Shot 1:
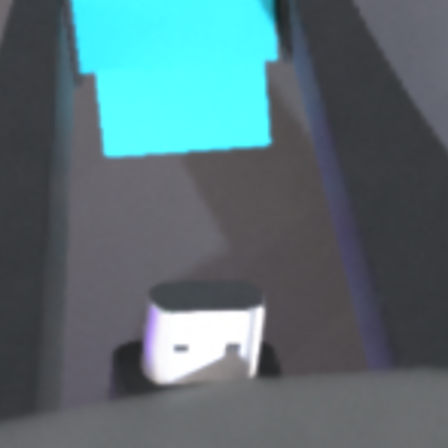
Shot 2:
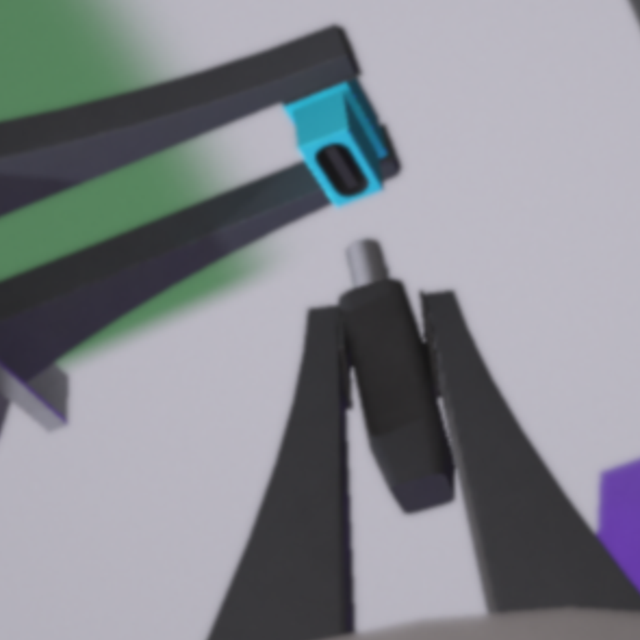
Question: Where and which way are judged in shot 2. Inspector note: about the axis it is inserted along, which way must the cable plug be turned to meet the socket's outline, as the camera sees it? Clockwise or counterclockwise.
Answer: counterclockwise

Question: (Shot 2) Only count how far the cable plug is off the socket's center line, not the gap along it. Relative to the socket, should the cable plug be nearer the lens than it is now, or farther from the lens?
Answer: Farther

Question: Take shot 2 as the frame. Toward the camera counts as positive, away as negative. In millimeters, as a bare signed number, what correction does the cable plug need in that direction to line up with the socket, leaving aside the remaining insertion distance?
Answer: -1

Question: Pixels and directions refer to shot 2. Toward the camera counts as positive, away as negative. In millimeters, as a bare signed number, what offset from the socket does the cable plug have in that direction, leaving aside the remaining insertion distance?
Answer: 1

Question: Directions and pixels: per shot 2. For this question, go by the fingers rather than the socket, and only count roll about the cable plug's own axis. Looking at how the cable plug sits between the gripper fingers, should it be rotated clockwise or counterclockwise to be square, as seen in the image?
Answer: Clockwise

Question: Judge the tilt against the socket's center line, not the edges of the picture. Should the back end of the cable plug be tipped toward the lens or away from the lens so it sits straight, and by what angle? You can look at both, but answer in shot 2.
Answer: Toward the lens, 10°

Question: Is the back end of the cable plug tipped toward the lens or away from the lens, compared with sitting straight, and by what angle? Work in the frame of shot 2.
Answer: Away from the lens, 10°

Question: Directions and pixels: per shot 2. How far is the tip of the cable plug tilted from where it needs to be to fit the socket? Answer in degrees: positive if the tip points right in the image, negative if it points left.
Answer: -4°

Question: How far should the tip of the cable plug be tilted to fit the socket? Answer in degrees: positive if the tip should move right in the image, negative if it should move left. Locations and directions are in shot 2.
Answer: +4°

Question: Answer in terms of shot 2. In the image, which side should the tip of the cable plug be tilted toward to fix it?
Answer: Right

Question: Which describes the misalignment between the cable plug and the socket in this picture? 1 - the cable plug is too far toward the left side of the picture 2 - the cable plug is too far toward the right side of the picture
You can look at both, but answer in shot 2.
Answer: 2

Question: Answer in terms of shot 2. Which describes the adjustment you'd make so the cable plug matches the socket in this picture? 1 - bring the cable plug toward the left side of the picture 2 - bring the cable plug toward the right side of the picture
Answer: 1
